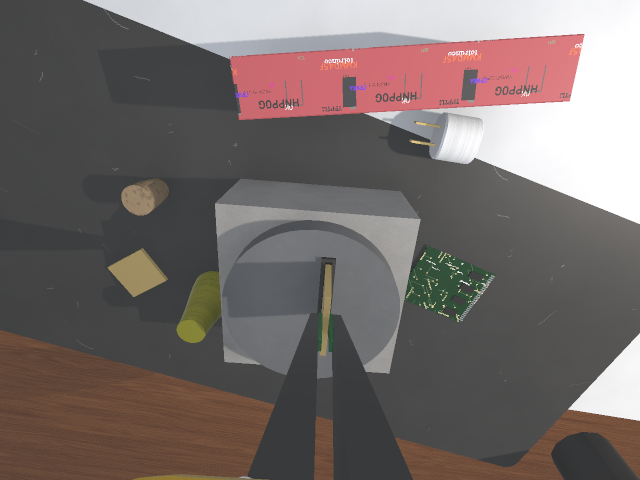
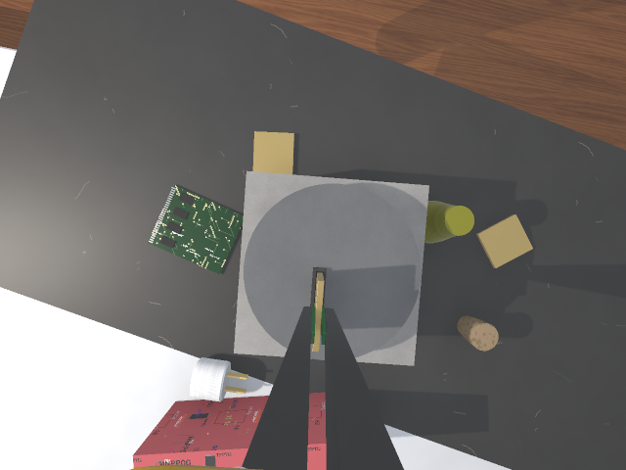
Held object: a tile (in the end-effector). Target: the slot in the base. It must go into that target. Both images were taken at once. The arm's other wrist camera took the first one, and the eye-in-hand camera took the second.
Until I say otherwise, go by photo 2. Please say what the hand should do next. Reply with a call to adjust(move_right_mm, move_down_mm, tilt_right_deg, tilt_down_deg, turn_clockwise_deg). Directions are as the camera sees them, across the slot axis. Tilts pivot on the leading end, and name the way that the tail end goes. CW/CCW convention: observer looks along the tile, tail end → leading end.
adjust(0.0, 0.0, 0, 1, 0)
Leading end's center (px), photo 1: [326, 291]
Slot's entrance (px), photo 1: [326, 290]
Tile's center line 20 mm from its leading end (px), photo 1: [325, 310]
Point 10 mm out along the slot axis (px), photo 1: [325, 299]
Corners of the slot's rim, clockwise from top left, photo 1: [324, 262], [332, 262], [327, 316], [320, 315]
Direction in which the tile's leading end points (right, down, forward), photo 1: [0.02, -0.41, 0.91]
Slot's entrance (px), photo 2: [317, 301]
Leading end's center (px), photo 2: [317, 302]
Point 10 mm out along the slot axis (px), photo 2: [317, 305]
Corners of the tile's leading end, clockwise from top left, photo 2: [317, 272], [322, 272], [317, 331], [312, 331]
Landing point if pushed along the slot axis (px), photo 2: [317, 301]
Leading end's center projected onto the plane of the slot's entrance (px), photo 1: [326, 290]
